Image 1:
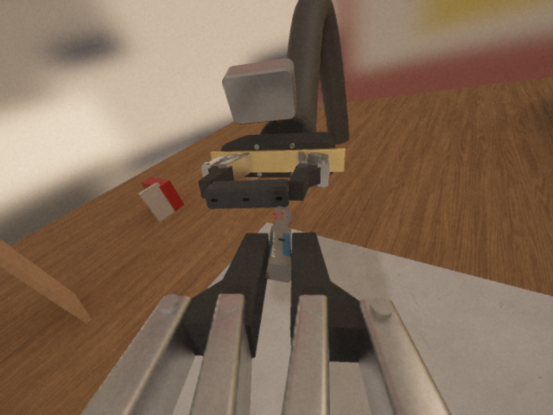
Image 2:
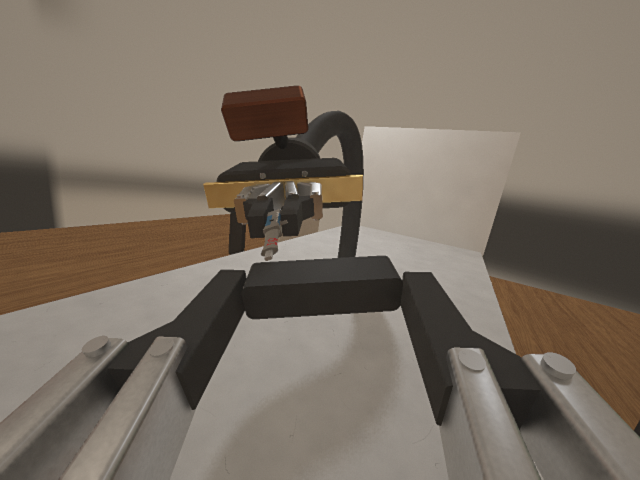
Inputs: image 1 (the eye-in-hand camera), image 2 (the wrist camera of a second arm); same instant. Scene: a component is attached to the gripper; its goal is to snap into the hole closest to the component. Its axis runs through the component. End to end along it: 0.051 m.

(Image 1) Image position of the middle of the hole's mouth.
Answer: (279, 198)
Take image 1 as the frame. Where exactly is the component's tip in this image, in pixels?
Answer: (280, 207)
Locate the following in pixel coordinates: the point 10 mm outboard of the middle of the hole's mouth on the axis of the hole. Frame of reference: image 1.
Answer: (277, 205)
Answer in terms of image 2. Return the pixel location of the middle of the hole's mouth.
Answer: (268, 275)
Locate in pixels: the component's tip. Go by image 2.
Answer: (268, 258)
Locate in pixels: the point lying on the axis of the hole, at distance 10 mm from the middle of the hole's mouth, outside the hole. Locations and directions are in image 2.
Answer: (271, 261)
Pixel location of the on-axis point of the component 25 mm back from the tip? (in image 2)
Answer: (272, 233)
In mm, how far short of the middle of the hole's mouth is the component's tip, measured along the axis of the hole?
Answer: 12.7 mm
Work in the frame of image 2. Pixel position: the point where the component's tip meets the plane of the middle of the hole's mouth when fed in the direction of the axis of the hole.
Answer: (263, 275)
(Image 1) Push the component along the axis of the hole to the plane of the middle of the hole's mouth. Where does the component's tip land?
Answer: (281, 198)
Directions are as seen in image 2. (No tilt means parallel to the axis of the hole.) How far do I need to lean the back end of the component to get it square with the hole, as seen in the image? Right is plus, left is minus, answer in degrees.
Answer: 3°
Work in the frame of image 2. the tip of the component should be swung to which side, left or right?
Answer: left
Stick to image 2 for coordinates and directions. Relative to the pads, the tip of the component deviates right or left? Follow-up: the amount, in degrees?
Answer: 3° right
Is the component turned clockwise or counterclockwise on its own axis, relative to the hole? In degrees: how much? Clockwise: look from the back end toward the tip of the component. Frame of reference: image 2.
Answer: Unclear from this view: somewhere between 38° clockwise and 8° clockwise. I'd look again from closer, or from another side.
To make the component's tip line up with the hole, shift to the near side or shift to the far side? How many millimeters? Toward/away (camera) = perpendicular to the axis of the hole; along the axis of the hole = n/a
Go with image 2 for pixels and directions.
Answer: 0.6 mm to the near side
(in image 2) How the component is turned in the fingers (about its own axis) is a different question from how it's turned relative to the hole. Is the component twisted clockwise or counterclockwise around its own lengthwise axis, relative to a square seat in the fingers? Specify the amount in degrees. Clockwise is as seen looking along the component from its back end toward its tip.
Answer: Hard to tell from this view: probably between 35° clockwise and 6° clockwise. A closer look or another angle would help.
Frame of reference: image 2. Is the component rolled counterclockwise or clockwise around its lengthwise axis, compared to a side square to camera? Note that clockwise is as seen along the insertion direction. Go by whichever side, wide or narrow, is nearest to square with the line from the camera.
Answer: clockwise
